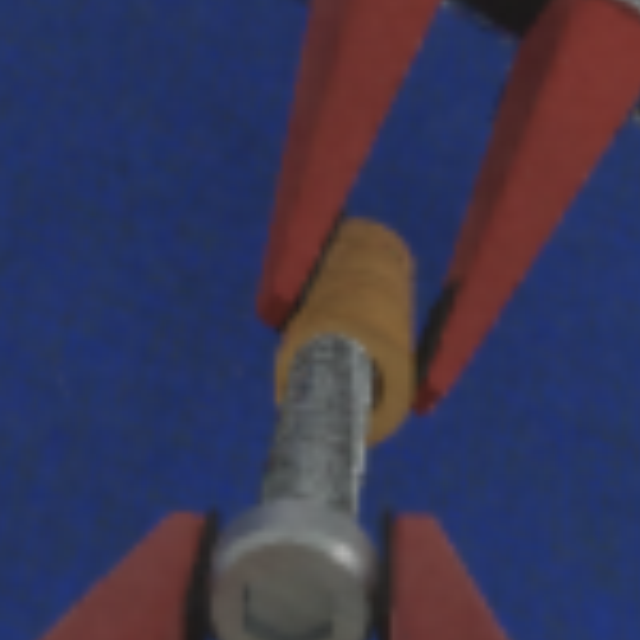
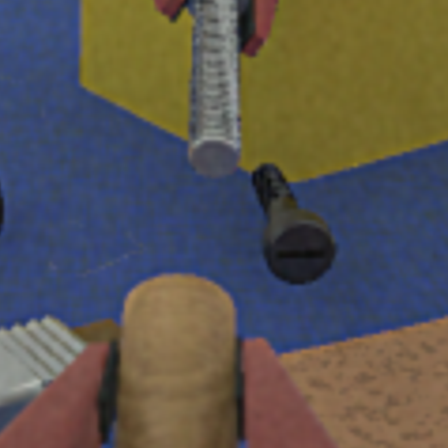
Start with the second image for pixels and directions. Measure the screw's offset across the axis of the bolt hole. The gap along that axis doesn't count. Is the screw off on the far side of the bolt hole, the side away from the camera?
No
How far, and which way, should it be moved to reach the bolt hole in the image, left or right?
4.8 mm left
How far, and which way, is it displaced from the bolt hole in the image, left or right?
4.8 mm right
